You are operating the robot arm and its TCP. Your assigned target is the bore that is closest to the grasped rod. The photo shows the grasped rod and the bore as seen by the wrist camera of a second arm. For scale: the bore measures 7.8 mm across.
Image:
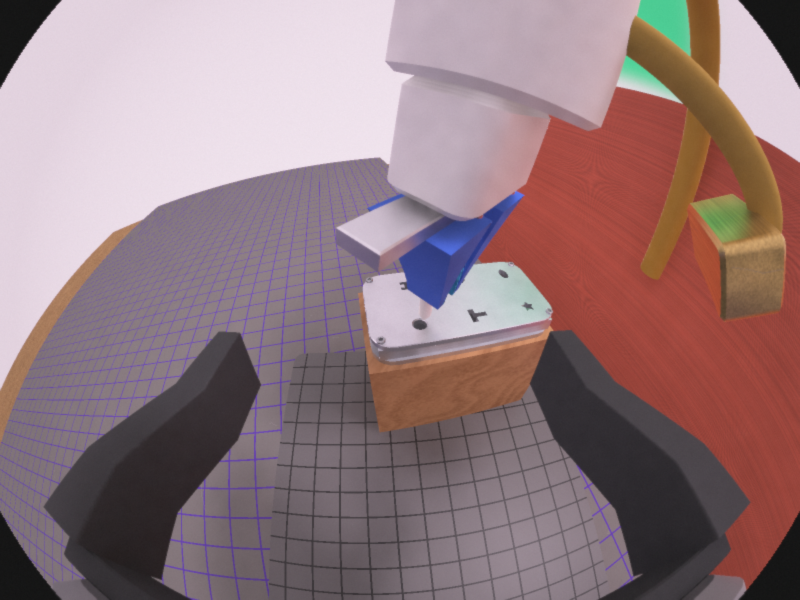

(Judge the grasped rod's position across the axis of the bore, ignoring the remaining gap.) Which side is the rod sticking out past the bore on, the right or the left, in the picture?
right
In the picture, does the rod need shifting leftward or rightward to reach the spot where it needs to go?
It needs shifting leftward.
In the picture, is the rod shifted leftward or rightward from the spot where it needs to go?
It's shifted rightward.
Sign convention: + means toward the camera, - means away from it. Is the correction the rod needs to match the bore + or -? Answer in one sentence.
The correction is +.
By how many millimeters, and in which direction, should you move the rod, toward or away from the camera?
4 mm toward the camera
